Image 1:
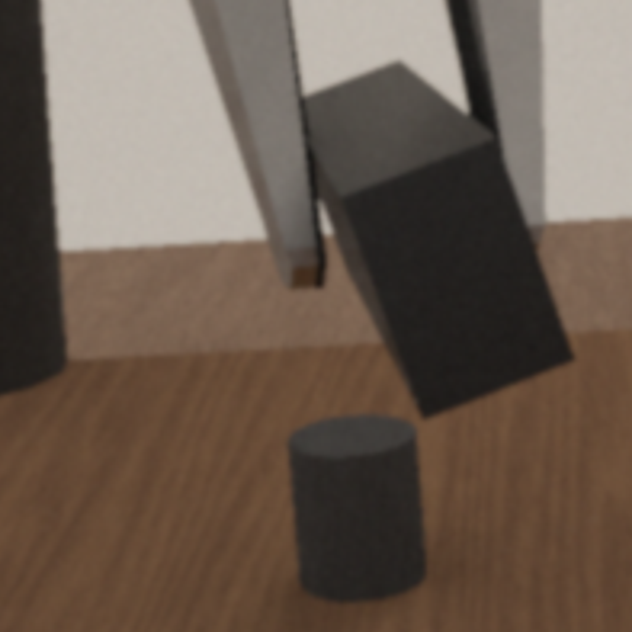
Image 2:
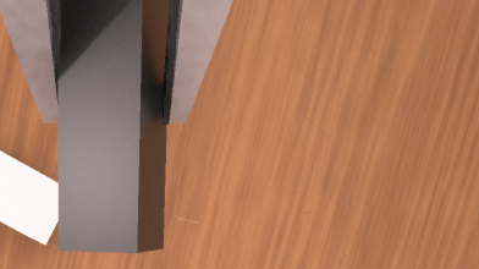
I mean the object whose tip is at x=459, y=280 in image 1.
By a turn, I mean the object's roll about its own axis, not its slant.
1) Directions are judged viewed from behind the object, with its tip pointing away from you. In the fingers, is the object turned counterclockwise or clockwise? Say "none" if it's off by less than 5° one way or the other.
Clockwise
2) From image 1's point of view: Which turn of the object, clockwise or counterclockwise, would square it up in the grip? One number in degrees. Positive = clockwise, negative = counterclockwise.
+16
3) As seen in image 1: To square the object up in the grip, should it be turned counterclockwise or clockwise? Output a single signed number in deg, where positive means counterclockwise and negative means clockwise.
-16
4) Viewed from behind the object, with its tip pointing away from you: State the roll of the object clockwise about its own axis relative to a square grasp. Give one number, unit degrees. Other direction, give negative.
+16
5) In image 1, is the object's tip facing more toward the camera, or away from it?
Toward
